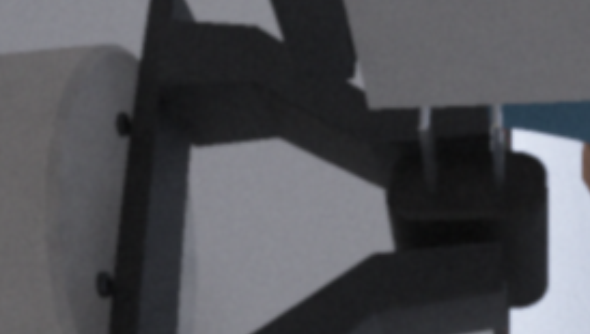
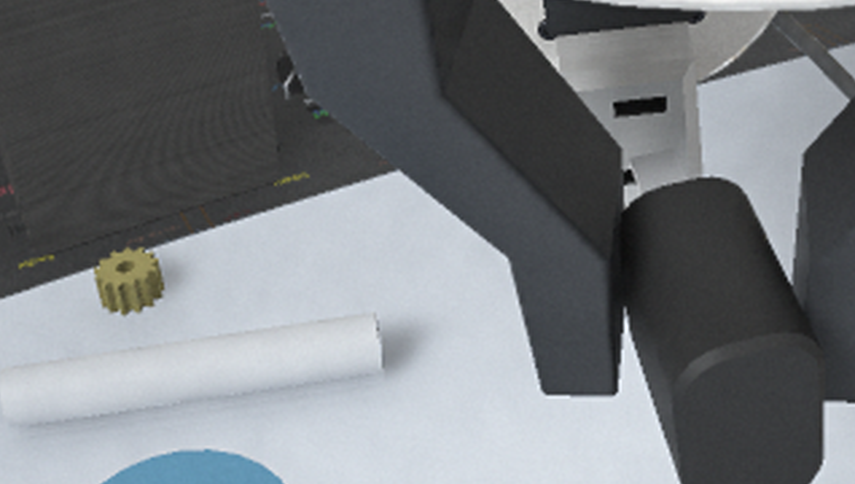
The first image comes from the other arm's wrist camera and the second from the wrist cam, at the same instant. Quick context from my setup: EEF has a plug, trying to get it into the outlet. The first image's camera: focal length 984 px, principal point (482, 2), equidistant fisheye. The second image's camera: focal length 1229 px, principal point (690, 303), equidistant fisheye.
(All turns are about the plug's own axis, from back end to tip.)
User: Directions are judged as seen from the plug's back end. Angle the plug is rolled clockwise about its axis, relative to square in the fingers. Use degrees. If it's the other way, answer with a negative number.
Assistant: -5
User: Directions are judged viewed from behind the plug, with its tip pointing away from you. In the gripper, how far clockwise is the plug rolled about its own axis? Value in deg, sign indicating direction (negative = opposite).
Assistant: -5
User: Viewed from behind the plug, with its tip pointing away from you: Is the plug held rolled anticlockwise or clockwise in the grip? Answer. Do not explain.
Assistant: Anticlockwise
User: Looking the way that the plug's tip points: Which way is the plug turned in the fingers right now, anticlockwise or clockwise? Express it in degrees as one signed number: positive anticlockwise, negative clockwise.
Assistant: 5
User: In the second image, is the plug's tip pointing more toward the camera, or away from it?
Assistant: Away
